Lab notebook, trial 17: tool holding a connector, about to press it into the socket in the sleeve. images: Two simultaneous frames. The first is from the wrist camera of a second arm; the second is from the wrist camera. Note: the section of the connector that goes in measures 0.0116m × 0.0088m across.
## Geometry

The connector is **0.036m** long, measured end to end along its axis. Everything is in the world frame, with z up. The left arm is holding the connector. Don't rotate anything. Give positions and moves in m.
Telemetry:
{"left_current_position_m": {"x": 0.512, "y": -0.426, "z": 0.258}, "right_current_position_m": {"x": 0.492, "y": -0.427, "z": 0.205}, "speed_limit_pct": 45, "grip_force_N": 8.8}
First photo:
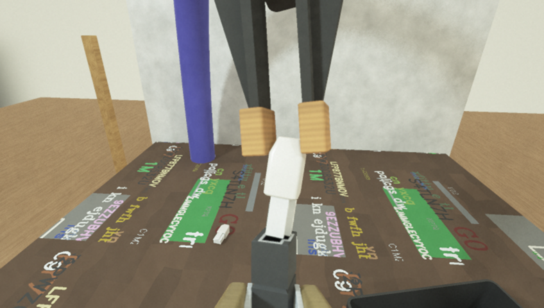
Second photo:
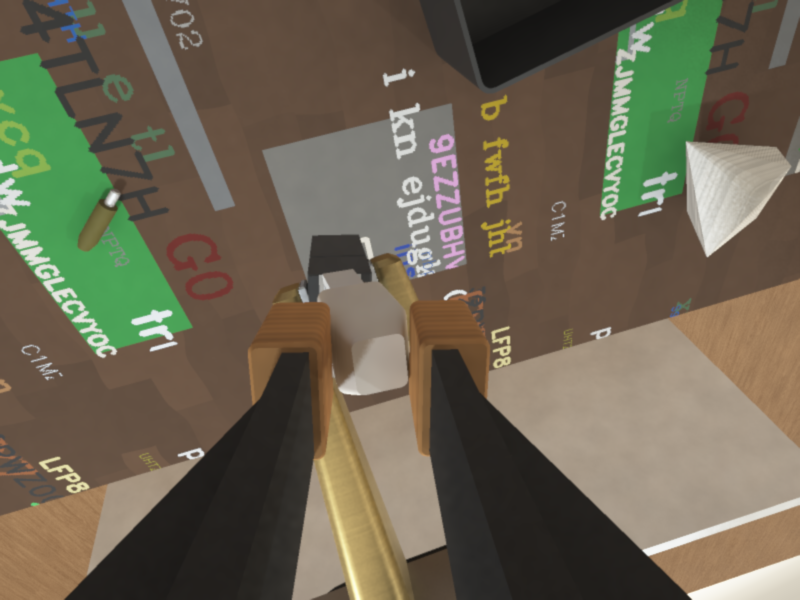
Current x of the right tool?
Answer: 0.492
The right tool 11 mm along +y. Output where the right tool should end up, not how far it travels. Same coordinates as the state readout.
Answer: {"x": 0.492, "y": -0.416, "z": 0.205}
